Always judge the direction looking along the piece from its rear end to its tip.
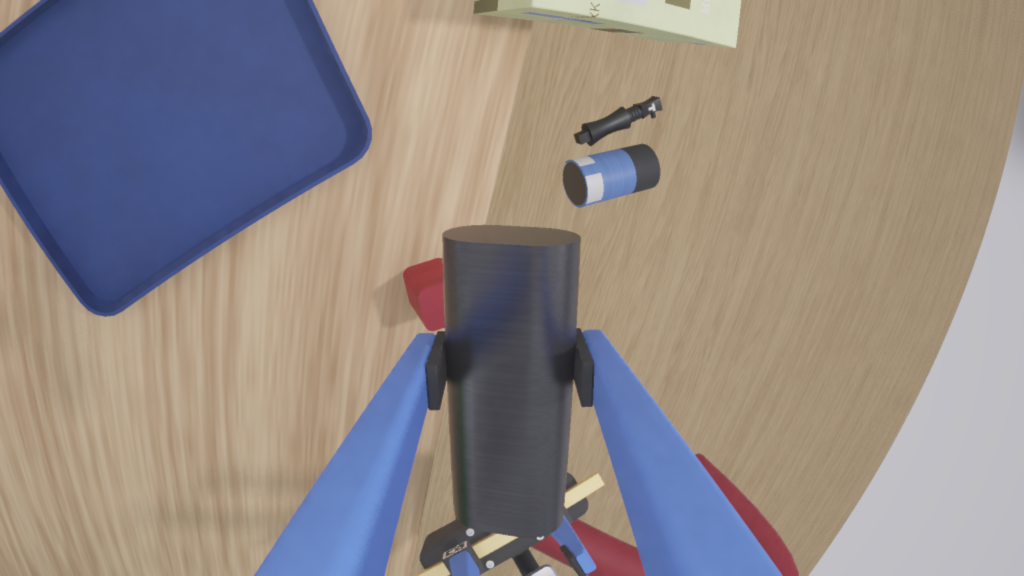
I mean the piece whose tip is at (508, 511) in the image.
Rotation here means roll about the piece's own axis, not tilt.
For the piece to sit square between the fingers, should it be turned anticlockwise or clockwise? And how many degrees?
Anticlockwise, 13°
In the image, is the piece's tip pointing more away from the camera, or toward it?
Away
